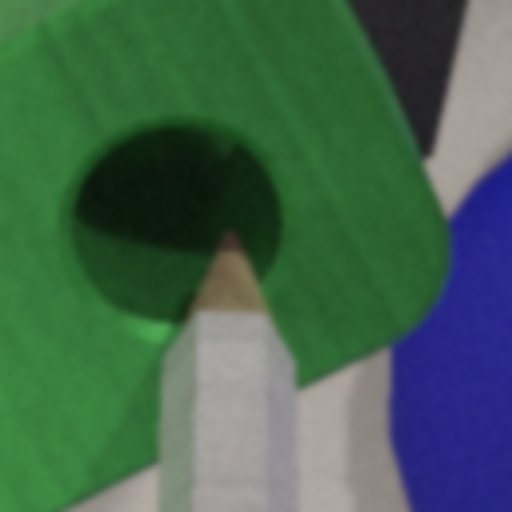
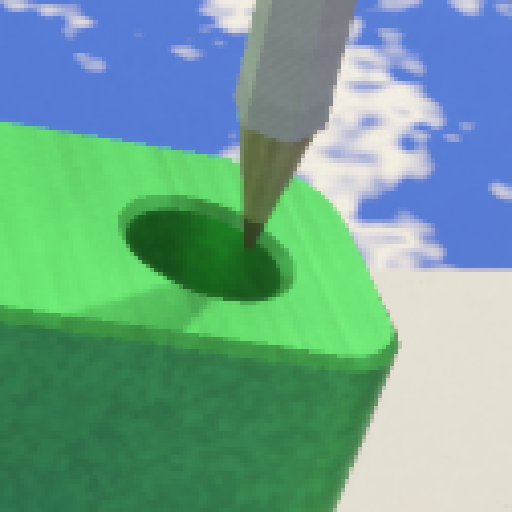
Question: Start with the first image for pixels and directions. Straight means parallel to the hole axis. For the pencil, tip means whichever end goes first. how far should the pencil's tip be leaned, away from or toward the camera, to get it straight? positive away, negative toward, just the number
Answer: +10°
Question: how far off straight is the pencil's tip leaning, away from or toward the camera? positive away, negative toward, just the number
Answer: -10°
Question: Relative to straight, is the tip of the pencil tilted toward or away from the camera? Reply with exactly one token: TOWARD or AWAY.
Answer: TOWARD
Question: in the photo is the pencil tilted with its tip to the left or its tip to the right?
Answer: right
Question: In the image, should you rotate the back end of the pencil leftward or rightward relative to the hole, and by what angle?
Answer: Rightward, 7°
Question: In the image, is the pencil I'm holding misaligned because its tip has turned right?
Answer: Yes
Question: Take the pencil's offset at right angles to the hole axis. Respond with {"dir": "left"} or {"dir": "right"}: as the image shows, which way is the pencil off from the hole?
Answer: {"dir": "right"}
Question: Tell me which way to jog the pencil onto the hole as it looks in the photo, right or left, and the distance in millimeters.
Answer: Left, 3.4 millimeters
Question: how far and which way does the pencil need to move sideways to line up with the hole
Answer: 3.4 mm left
